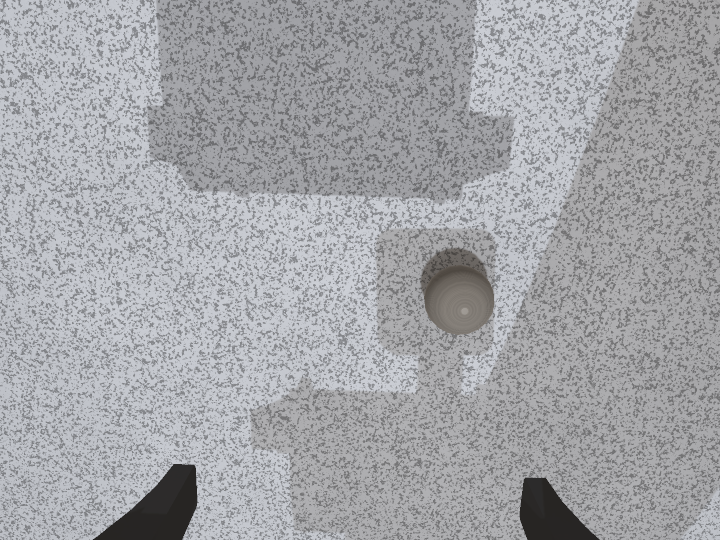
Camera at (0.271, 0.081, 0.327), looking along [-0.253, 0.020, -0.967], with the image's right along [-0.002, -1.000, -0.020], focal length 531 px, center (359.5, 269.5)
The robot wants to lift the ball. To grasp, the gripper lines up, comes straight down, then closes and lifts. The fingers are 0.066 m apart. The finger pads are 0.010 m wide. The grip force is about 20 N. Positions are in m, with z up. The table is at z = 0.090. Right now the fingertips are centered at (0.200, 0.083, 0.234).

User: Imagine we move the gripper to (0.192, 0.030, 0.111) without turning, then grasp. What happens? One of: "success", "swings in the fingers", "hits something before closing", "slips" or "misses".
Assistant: slips

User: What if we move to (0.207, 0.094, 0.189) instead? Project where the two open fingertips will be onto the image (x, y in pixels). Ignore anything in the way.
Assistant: (207, 360) and (440, 369)

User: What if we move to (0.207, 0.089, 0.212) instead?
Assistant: (200, 399) and (473, 409)

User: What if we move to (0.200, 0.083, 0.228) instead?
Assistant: (206, 464) and (513, 476)

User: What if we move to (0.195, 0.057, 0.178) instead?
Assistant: (339, 381) and (555, 389)
